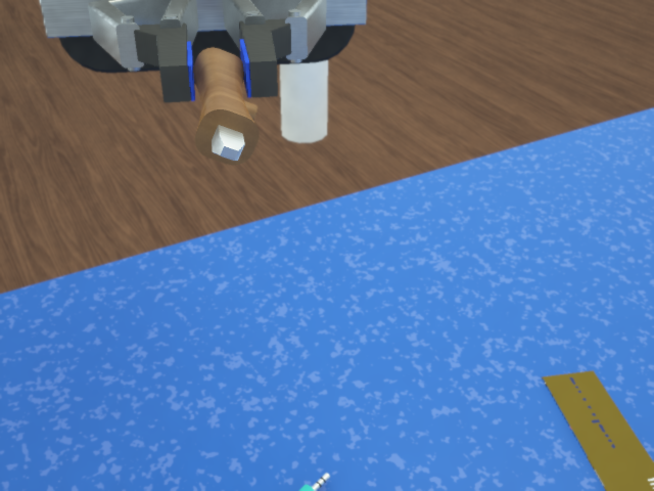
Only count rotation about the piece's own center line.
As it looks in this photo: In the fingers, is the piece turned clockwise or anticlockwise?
Clockwise

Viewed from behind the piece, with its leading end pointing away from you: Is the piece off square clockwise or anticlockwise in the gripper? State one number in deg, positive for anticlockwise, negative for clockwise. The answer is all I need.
25

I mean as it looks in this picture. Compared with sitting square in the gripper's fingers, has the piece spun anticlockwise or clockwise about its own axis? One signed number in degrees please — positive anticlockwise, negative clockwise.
-25
